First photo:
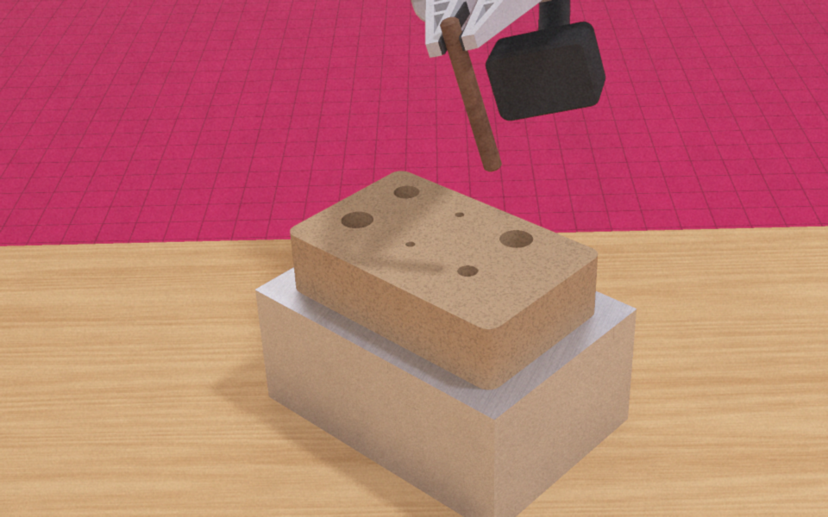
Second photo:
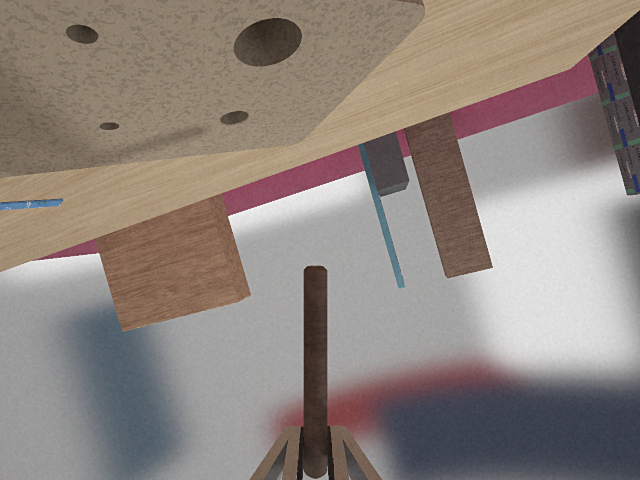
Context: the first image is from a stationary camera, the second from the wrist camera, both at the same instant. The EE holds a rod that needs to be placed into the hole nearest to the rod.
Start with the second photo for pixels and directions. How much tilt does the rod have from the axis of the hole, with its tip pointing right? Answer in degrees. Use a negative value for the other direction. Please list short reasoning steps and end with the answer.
Tip at (315, 266)
50 mm back along its center line: (315, 450)
If it were straight, that would be at (365, 441)
The difference has a component of 50.8 px left
At about 3.7 px/mm, that's 50.8 / 3.7 = 13.7 mm
Its back end leans asin(13.7 / 50) = 16° that way, so its tip points right
Answer: +16
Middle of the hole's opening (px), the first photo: (467, 270)
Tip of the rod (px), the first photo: (493, 168)
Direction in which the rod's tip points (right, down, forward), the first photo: [0.30, 0.84, 0.45]
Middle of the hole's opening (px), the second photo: (234, 118)
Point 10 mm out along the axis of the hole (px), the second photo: (244, 154)
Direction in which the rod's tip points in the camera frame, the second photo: [0.00, -1.00, 0.00]
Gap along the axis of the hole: 44.2 mm
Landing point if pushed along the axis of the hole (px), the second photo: (269, 108)
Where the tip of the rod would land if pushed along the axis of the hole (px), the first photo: (493, 273)
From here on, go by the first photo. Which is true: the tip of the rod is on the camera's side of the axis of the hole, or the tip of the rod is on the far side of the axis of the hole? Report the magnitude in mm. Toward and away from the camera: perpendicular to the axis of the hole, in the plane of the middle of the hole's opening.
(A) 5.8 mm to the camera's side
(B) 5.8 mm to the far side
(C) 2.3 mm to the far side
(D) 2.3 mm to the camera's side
D
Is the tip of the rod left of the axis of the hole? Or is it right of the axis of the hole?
Right
